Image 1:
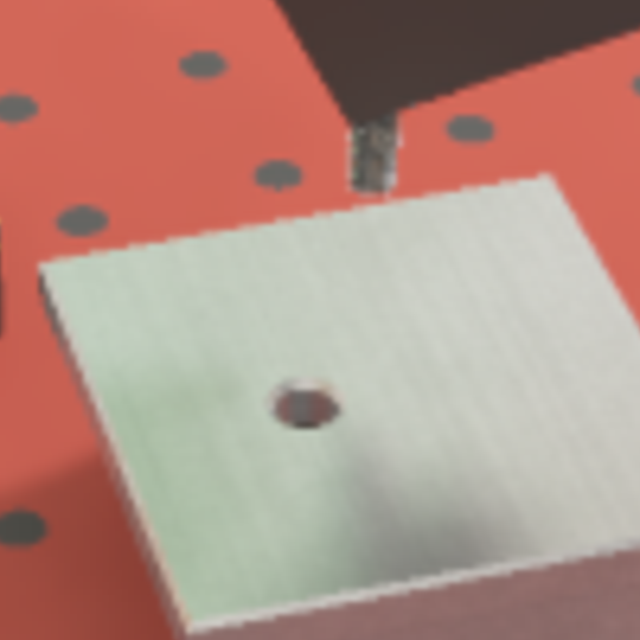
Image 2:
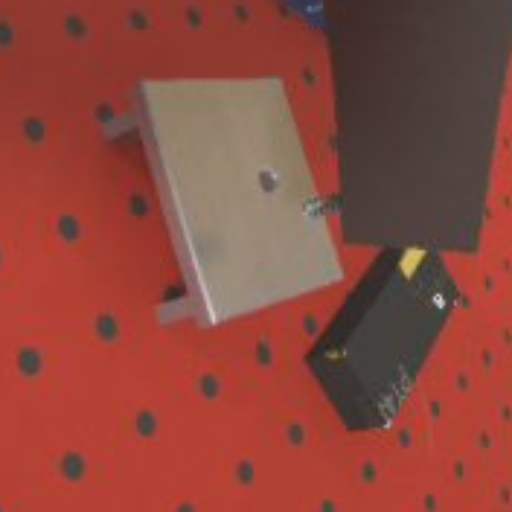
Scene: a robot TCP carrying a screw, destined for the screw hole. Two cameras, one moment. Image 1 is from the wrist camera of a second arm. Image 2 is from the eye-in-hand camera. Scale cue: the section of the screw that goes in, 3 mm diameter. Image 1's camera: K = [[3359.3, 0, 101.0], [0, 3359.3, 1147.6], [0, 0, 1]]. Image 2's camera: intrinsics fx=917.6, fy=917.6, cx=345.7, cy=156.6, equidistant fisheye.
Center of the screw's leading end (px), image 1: (371, 184)
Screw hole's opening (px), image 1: (306, 403)
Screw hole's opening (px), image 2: (269, 180)
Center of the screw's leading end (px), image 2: (309, 210)
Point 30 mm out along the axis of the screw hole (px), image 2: (428, 117)
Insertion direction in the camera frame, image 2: [-0.80, 0.31, 0.52]
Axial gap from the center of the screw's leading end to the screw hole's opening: 10 mm
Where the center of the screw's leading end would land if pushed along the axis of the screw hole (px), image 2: (260, 228)
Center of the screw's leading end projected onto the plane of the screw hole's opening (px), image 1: (365, 318)

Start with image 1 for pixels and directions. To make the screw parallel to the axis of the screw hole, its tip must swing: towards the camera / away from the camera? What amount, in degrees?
Hard to tell from this view: somewhere between 6° towards and 24° away. I'd look again from closer, or from another side.

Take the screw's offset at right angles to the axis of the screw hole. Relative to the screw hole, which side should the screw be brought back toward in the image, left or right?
Left

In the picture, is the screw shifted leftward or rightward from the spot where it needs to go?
It's shifted rightward.

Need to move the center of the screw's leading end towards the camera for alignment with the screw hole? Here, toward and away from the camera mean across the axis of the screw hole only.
Yes
